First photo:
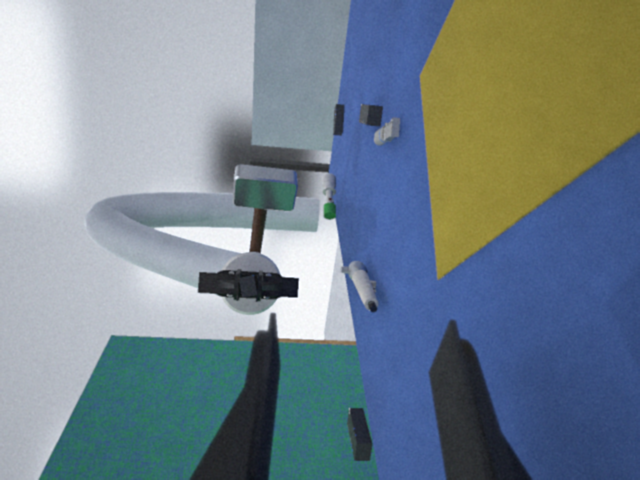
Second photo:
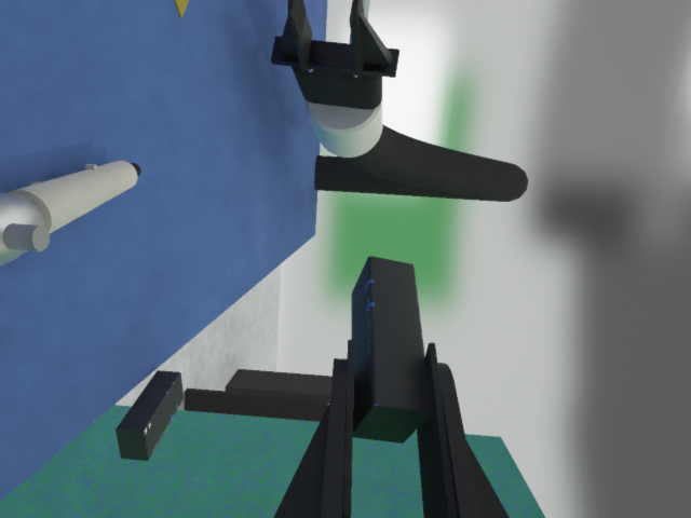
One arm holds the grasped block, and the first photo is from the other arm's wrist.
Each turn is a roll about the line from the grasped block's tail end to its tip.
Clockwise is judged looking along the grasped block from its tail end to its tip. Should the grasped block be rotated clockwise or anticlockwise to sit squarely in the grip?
anticlockwise
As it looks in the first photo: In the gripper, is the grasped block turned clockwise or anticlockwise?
anticlockwise
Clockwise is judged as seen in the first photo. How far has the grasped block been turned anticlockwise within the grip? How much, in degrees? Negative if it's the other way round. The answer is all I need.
14
